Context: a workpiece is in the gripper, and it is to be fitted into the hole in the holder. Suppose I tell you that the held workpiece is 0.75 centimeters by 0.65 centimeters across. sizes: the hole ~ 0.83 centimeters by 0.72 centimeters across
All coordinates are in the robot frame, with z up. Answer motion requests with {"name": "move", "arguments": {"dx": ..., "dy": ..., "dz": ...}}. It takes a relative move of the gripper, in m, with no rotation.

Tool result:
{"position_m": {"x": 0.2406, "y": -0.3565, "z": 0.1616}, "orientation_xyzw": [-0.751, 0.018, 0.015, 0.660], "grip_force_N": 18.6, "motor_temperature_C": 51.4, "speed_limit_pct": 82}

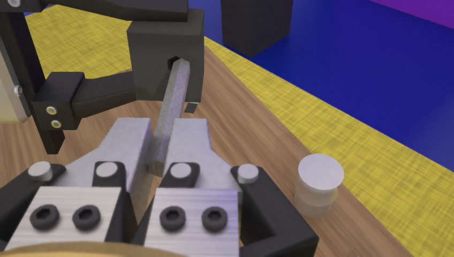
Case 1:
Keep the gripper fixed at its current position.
{"name": "move", "arguments": {"dx": 0.0000, "dy": 0.0000, "dz": 0.0000}}
